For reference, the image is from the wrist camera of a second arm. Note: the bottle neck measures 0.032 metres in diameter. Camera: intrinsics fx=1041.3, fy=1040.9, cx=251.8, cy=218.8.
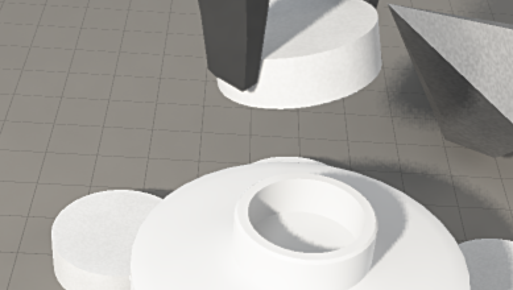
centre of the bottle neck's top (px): [306, 214]
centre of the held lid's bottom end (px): [299, 72]
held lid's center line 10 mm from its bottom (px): [294, 30]
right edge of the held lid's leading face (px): [381, 65]
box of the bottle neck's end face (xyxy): [237, 173, 375, 260]
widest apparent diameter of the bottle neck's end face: 138 px
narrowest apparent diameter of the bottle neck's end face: 86 px
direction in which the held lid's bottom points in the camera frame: [0.14, 0.84, 0.52]
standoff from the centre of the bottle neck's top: 23.2 mm
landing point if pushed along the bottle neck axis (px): [290, 157]

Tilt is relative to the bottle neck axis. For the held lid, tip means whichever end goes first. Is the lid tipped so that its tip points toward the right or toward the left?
Its tip points toward the right.

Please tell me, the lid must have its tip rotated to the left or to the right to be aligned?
To the left.

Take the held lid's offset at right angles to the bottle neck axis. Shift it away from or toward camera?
Toward

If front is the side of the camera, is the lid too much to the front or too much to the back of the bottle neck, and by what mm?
Too much to the back, 21.0 mm.

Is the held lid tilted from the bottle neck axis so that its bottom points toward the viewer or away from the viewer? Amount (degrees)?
toward, 6°

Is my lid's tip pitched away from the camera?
No.
